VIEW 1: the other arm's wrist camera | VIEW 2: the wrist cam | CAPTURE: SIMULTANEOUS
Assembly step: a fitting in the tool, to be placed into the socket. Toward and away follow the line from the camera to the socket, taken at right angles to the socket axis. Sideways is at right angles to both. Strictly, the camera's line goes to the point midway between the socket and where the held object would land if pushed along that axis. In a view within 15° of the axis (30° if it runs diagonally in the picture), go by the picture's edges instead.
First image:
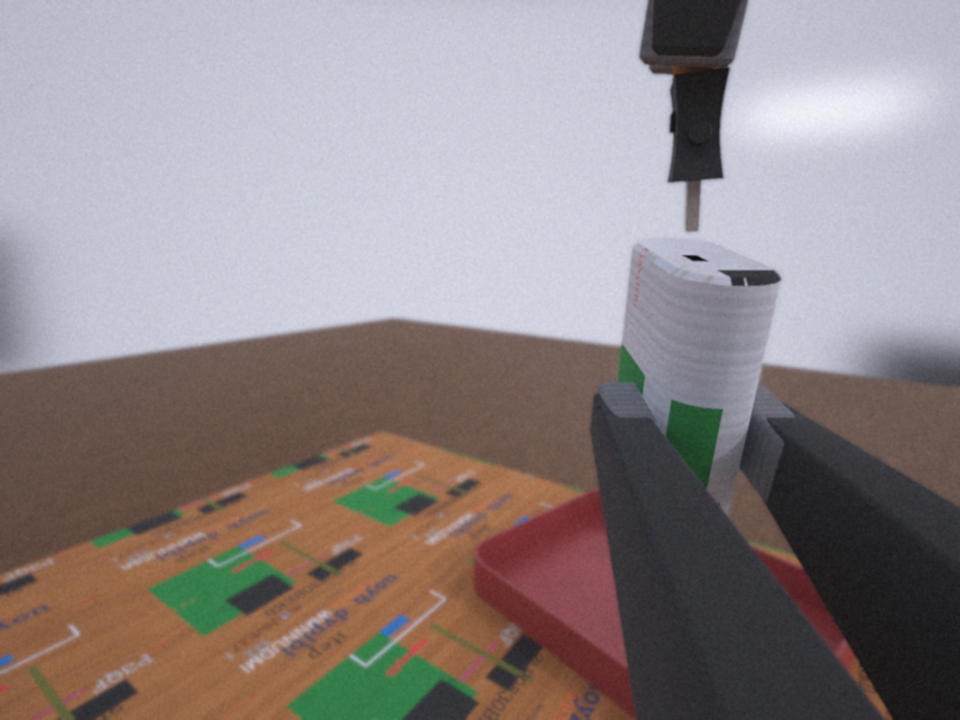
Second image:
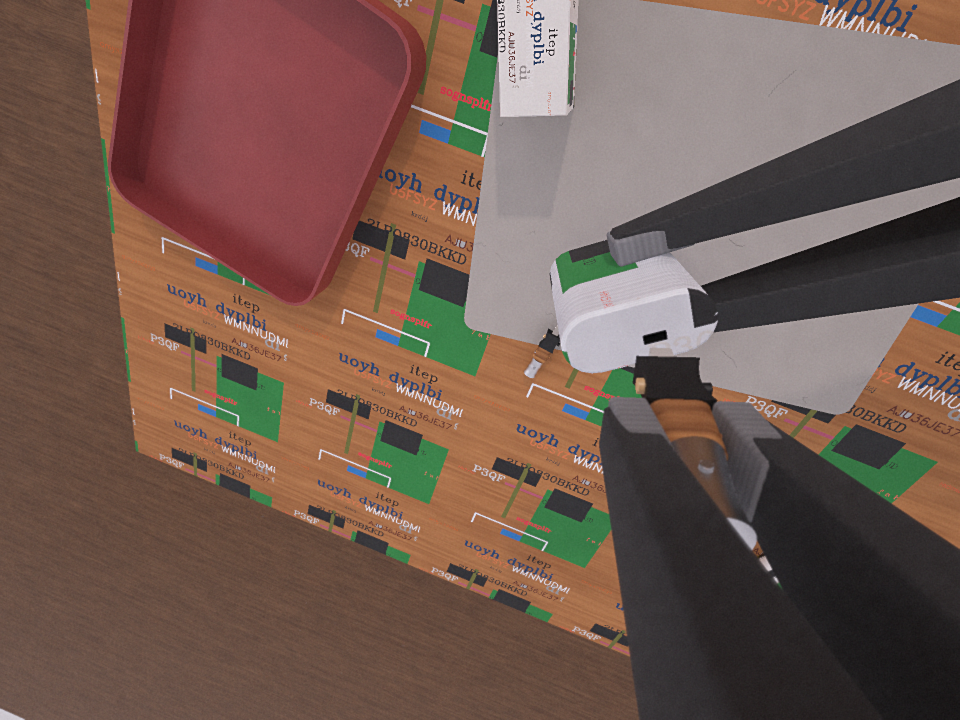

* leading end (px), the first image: (690, 231)
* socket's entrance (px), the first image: (695, 258)
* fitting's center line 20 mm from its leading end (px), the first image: (697, 85)
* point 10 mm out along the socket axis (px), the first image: (705, 190)
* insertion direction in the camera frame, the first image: [0.00, 0.92, 0.39]
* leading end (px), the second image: (659, 351)
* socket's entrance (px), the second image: (655, 337)
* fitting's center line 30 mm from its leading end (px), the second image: (688, 449)
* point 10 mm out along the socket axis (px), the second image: (666, 359)
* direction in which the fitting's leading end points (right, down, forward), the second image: [0.12, -0.56, 0.82]
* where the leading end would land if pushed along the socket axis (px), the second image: (655, 342)
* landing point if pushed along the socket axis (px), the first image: (686, 257)

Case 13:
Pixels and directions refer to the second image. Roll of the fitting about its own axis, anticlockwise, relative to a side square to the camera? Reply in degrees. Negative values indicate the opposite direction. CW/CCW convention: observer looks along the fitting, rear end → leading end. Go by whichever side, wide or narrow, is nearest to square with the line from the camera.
-21

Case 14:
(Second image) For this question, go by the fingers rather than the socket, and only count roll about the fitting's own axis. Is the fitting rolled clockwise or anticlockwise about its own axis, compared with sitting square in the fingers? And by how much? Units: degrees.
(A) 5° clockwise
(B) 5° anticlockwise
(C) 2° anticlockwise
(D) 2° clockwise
B

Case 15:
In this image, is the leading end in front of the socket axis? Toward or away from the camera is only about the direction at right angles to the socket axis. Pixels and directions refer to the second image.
no

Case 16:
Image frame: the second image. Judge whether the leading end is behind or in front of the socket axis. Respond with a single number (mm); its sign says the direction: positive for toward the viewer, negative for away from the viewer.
-1

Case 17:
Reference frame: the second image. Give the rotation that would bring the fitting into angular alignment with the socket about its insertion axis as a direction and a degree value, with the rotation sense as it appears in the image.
anticlockwise 16 deg

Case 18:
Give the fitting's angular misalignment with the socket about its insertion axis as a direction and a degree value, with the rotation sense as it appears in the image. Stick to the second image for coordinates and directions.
clockwise 16 deg

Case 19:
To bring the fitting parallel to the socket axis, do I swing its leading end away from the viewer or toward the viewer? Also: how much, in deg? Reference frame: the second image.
away, 3°

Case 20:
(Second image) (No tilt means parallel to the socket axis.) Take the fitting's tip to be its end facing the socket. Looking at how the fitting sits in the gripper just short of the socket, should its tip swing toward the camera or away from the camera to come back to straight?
Its tip should swing 3° away from the camera.

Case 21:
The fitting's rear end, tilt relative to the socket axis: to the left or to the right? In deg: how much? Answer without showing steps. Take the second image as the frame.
left, 6°

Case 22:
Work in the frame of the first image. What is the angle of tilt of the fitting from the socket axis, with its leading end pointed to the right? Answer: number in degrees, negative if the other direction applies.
6
